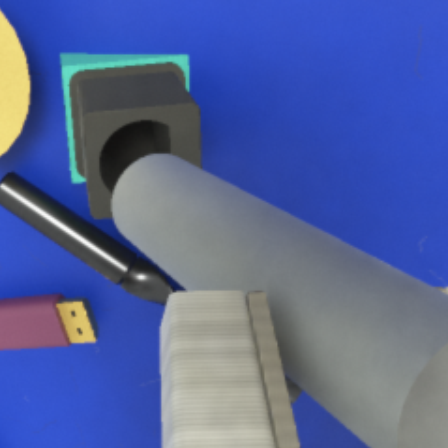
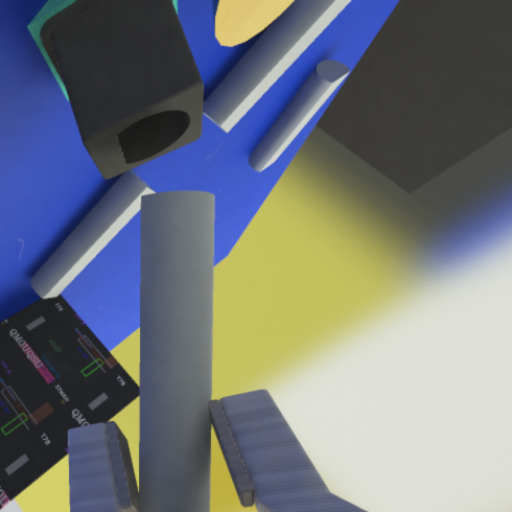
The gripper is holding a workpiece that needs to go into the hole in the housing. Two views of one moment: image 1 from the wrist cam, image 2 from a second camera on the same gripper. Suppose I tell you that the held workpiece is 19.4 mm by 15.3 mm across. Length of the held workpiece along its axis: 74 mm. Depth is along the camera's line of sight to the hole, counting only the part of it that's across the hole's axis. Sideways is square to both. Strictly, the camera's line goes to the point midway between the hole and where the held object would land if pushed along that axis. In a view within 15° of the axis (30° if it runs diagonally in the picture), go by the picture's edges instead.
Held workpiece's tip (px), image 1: (156, 200)
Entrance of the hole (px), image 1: (144, 163)
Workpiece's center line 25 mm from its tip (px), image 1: (222, 244)
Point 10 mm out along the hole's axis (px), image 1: (150, 181)
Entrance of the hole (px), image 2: (145, 140)
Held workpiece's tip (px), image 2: (167, 201)
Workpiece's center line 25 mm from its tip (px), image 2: (166, 310)
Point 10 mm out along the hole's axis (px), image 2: (158, 177)
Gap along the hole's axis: 17 mm
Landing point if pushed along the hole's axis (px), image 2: (145, 137)
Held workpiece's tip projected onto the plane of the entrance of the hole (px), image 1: (144, 168)
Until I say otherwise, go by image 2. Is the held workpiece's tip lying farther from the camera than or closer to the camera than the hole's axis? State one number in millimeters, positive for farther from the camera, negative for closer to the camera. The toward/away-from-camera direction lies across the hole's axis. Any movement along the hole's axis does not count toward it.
-1
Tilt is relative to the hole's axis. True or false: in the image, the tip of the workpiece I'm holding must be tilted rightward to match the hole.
False
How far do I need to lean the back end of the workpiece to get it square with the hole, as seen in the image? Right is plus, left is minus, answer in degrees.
18°
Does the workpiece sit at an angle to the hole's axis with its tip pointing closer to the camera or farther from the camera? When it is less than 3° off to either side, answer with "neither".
Closer
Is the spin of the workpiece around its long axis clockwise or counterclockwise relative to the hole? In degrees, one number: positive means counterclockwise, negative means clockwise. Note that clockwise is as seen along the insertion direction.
-4
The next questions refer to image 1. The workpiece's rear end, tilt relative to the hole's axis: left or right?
Right
